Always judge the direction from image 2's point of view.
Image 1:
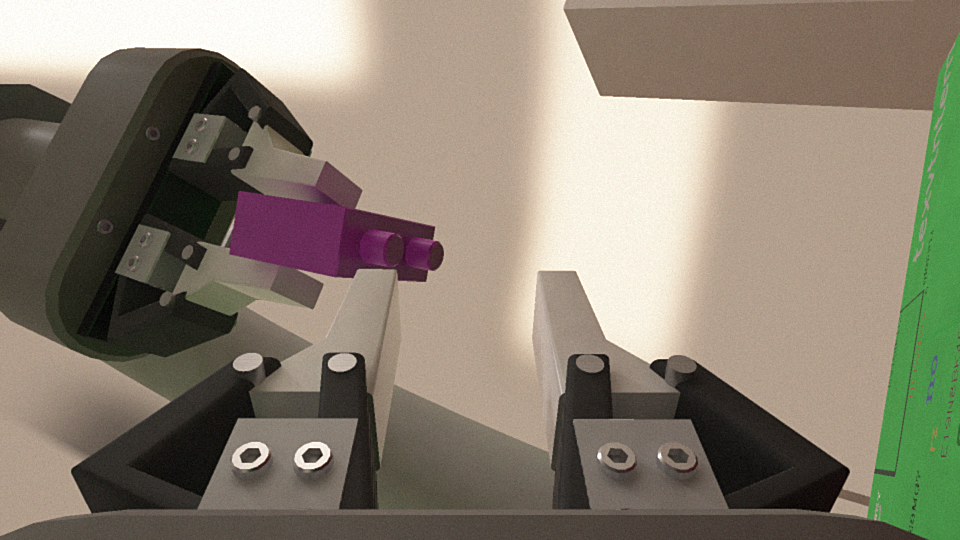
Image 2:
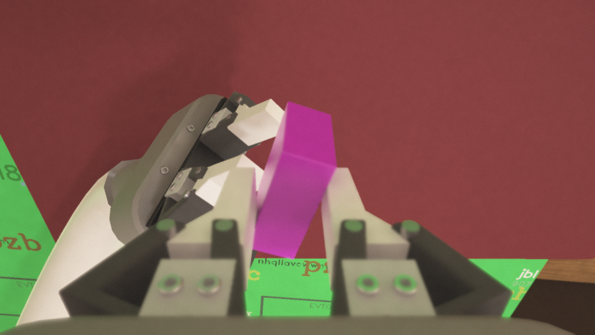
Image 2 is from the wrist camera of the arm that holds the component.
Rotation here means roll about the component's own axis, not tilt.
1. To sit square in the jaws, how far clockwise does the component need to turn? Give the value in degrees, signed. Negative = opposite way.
-17

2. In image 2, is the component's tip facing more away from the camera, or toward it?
away

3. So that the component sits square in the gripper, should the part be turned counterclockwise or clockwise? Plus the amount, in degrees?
counterclockwise, 17 deg
